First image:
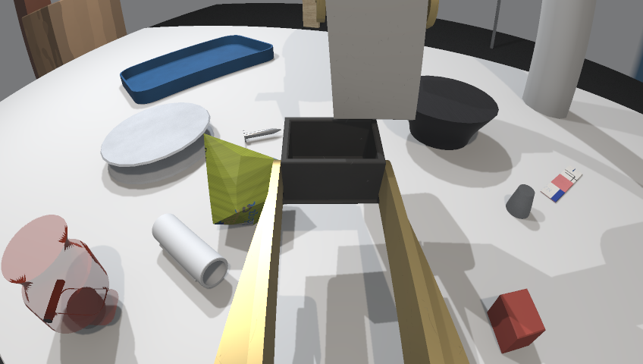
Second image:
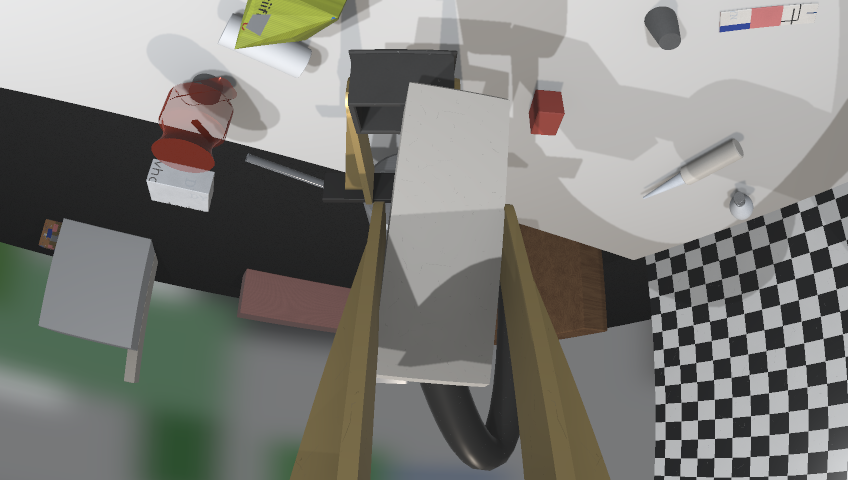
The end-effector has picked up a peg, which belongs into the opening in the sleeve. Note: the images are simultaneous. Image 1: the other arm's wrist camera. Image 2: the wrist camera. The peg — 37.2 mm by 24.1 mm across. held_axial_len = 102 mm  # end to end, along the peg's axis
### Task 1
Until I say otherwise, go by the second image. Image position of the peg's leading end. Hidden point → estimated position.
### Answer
(454, 103)
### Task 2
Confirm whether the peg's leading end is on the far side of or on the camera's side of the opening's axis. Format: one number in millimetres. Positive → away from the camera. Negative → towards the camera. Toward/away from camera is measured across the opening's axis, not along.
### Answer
-20.5
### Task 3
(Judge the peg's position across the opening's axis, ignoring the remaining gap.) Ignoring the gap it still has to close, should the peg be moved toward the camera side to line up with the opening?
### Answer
No
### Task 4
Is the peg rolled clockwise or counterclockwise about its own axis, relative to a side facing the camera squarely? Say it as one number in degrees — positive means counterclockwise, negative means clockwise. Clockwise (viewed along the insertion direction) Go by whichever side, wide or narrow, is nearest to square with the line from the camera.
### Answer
-9
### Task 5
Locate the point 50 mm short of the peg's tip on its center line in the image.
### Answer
(442, 229)
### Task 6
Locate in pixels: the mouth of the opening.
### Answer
(401, 120)
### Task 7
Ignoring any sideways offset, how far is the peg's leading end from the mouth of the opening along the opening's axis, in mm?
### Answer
2.5 mm
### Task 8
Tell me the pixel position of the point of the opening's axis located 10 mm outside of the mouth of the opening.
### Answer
(401, 141)
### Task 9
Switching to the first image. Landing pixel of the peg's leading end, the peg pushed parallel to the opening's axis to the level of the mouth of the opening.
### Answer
(373, 109)
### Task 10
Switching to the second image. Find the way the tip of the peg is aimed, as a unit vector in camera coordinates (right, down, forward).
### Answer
[0.11, -0.97, 0.20]
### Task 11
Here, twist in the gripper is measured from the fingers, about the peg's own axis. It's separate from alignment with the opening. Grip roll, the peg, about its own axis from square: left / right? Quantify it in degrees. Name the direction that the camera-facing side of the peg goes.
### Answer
Right, 6°
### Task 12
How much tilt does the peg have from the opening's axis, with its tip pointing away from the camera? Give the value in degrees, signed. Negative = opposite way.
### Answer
1
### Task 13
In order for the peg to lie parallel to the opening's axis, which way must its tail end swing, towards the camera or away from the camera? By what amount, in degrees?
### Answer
Away, 1°
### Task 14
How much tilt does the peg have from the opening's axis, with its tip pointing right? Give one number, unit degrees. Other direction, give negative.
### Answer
5
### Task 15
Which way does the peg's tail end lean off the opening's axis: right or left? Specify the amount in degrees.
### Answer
Left, 5°
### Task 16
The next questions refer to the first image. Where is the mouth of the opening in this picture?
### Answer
(332, 137)
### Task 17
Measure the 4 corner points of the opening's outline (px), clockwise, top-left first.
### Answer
(290, 120), (371, 120), (378, 157), (288, 157)
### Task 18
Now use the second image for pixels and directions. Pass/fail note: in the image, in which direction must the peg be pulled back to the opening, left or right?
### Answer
Left
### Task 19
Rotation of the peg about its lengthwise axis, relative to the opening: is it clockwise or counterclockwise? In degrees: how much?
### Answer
Clockwise, 6°
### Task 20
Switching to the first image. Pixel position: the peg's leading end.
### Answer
(373, 105)
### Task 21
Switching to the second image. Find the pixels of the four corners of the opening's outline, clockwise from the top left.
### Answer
(355, 107), (447, 108), (443, 132), (361, 131)
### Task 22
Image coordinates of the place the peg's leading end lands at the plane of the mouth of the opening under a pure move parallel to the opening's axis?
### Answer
(454, 98)
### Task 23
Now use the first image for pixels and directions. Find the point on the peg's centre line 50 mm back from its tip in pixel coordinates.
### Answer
(375, 6)
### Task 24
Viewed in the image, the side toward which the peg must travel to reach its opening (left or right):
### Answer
Left
